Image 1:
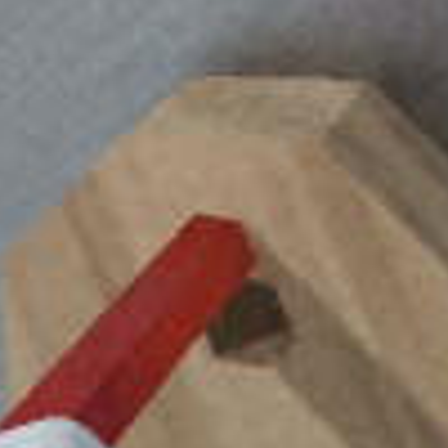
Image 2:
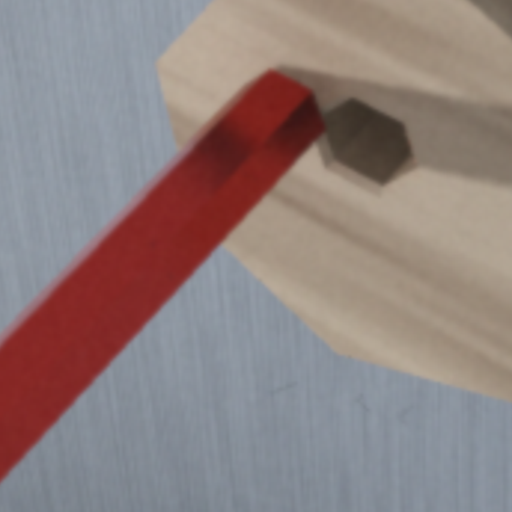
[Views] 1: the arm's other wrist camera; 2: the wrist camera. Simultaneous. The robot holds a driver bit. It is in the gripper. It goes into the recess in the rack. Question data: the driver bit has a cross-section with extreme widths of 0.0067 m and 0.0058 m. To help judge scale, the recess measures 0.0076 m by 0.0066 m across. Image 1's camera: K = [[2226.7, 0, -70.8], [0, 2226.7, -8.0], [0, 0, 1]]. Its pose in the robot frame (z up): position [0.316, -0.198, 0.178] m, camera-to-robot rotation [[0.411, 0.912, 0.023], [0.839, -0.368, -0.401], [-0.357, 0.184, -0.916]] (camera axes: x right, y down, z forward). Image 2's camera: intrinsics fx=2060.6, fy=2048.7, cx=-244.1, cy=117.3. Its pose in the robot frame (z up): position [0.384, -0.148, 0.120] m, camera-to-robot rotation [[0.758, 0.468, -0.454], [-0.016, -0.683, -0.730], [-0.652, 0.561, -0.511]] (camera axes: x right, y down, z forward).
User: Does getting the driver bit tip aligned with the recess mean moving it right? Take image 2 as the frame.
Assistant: Yes
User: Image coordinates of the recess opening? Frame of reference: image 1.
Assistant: (243, 326)
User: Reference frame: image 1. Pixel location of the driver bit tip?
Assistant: (215, 252)
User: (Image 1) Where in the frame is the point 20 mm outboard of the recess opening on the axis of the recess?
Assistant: (175, 421)
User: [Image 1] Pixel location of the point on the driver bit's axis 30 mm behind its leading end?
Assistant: (99, 388)
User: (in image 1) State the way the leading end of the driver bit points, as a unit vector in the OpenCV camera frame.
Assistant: [0.36, -0.18, 0.92]
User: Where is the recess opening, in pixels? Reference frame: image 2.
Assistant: (363, 146)
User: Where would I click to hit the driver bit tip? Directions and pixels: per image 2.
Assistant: (287, 104)
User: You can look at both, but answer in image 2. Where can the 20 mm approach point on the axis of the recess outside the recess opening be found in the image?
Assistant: (208, 321)
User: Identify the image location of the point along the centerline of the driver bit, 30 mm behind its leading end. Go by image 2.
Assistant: (38, 365)
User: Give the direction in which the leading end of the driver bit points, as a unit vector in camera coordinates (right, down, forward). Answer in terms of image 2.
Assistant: [0.66, -0.56, 0.51]
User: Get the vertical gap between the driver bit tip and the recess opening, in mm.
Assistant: 0 mm
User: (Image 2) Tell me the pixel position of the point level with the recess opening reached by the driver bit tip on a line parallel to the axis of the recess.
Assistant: (288, 102)
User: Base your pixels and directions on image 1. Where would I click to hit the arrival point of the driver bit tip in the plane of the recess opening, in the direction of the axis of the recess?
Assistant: (215, 251)
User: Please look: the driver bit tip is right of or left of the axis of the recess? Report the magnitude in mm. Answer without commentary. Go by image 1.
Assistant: Left, 2 mm
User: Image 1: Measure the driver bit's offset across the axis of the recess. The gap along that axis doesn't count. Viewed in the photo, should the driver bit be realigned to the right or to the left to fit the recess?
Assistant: Right
